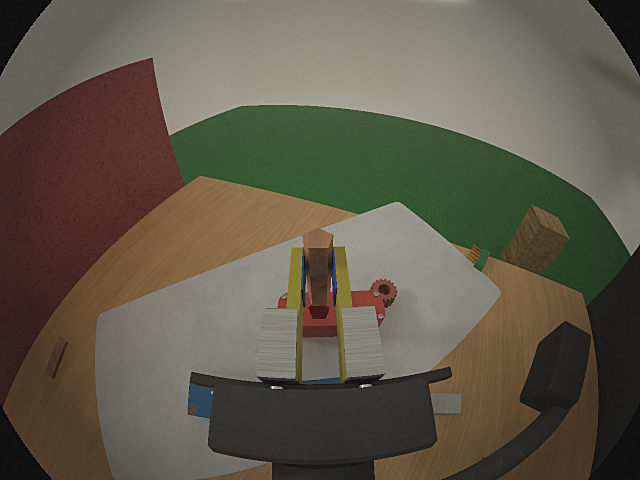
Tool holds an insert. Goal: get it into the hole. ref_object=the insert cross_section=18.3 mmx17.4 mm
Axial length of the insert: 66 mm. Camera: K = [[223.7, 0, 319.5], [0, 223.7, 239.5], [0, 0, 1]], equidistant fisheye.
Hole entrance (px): (319, 310)
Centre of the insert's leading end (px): (319, 297)
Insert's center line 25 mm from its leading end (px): (318, 279)
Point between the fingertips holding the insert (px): (318, 256)
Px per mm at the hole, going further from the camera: 1.0
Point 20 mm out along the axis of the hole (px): (319, 299)
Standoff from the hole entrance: 22.4 mm
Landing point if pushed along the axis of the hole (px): (319, 310)
